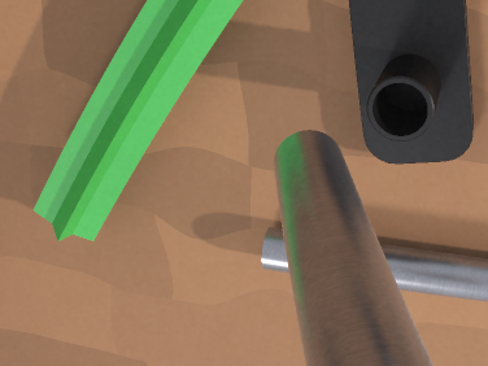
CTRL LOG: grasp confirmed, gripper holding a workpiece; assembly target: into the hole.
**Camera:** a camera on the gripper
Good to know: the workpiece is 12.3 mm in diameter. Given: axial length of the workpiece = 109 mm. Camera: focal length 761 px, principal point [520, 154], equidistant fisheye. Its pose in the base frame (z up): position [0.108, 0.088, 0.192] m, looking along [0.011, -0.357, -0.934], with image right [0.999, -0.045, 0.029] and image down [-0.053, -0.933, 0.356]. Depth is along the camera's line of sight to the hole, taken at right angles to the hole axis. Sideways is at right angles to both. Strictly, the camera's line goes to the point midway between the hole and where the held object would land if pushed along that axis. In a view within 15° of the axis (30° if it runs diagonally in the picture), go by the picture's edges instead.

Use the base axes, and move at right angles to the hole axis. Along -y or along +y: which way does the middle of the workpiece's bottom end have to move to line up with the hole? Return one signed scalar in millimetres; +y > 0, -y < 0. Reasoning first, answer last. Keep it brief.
Move right ≈ 11.4 mm, along [0.85, -0.53, 0.00]
Move farther from the camera ≈ -1.4 mm, along [-0.53, -0.85, 0.00]
y: 11.4 × -0.53 + -1.4 × -0.85 = -4.9 mm
Answer: -4.9
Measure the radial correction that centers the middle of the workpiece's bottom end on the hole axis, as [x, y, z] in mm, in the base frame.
[10.4, -4.8, 0.0]
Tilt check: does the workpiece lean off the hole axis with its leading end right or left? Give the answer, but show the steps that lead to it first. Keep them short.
Leading end at [308, 164]
50 mm back along its center line: [349, 309]
If it were straight, that would be at [214, 324]
The difference has a component of 116.7 px right
At about 8.72 px/mm, that's 116.7 / 8.72 = 13.4 mm
Its tail end leans asin(13.4 / 50) = 16° that way, so its leading end points left
Answer: Left
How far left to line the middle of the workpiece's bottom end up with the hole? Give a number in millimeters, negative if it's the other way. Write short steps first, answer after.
Leading end at [308, 164], hole at [400, 109]
Gap along the axis ≈ 44.2 mm
Pushed straight in, it lands at [353, 92]
Its miss has a component of 49.8 px left
Scale that way ≈ 4.38 px/mm
Offset = 49.8 / 4.38 = 11.4 mm
Answer: -11.4
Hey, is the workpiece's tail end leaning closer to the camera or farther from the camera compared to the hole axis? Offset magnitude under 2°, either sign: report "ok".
Closer
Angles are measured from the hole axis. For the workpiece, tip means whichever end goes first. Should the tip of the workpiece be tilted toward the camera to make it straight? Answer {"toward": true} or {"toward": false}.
{"toward": true}
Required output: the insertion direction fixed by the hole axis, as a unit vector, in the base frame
[0.00, 0.00, -1.00]
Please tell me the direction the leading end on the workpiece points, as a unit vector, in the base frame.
[-0.32, 0.00, -0.95]
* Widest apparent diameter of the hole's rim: 56 px
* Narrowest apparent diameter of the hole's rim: 53 px
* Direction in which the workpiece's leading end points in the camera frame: [-0.34, -0.32, 0.88]
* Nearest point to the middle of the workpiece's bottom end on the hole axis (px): [370, 186]
